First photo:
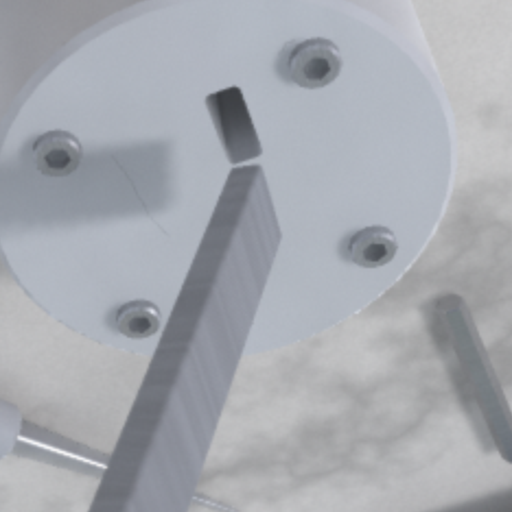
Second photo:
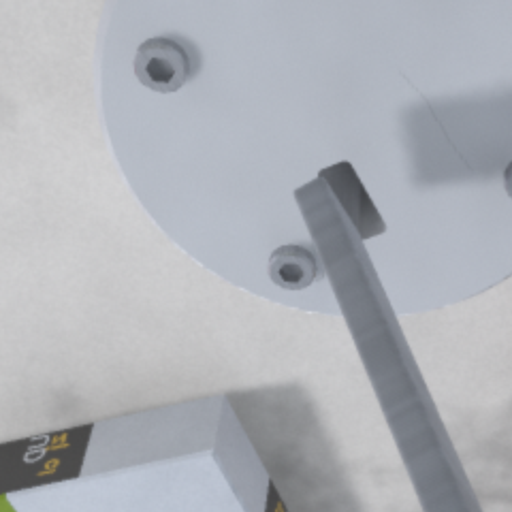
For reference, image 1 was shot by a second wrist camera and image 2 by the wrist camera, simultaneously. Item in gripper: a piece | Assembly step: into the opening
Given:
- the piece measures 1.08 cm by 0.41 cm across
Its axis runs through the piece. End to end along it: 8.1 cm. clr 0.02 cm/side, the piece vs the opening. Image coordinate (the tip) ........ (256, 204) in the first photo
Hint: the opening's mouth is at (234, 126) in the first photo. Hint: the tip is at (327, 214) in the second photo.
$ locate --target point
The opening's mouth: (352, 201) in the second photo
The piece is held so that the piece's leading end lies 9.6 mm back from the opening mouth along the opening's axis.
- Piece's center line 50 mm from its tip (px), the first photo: (154, 473)
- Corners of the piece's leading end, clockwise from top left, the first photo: (228, 168), (261, 163), (283, 240), (251, 244)
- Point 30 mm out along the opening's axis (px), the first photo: (266, 286)
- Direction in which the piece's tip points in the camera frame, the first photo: [0.33, -0.62, 0.72]
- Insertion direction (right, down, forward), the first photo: [0.00, -0.72, 0.69]
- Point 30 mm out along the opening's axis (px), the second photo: (335, 358)
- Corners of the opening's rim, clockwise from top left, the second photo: (315, 171), (348, 158), (389, 230), (357, 242)
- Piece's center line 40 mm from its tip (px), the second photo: (432, 460)
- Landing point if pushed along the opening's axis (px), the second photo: (333, 169)
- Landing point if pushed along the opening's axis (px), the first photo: (246, 157)

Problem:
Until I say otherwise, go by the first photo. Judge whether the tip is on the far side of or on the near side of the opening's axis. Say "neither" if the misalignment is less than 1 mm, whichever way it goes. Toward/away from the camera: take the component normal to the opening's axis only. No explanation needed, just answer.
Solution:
Far side

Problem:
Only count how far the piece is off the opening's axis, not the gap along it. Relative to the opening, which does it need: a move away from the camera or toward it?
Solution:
toward

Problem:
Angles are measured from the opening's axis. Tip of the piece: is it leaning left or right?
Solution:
Right.

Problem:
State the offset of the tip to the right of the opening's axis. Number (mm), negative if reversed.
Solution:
0.7

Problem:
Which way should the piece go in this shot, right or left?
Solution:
It should go left.

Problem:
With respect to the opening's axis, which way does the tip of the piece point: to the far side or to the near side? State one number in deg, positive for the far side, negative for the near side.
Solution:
10

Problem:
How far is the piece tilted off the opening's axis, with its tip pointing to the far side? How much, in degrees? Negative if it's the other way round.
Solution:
10

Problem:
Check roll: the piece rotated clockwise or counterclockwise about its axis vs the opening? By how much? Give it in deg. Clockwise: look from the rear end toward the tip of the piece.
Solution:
Clockwise, 1°
